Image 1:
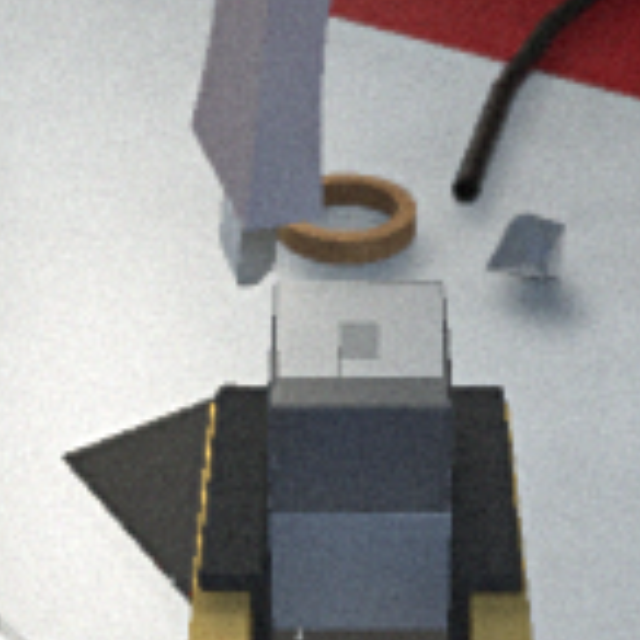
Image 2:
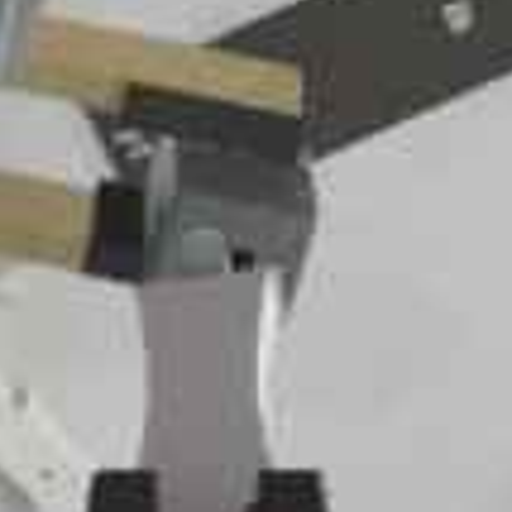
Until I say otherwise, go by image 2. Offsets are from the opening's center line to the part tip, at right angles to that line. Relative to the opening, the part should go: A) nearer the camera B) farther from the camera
B
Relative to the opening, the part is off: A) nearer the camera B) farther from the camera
A
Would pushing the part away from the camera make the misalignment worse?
No
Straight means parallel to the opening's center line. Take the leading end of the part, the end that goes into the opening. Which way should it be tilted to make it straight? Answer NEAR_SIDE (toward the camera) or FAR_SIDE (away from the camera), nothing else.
FAR_SIDE
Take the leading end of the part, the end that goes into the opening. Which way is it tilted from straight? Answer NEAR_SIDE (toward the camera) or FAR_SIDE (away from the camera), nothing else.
NEAR_SIDE
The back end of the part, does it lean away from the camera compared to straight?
Yes
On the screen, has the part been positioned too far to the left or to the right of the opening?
It has been positioned too far to the left.
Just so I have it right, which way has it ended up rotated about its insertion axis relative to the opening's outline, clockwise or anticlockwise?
Anticlockwise
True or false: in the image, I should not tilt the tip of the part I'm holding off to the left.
False
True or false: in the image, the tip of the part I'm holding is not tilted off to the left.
True
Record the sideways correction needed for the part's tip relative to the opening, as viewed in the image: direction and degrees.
Left, 2°
